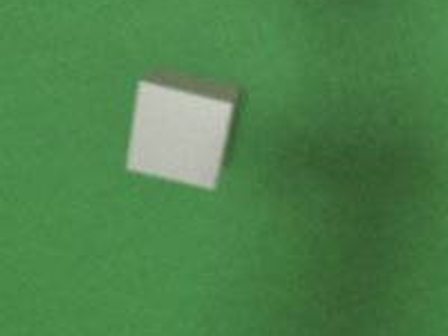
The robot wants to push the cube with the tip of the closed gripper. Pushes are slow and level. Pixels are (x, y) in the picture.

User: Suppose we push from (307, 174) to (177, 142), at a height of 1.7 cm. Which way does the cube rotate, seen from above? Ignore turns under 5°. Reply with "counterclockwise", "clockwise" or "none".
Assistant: clockwise

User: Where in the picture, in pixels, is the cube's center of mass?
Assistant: (185, 125)
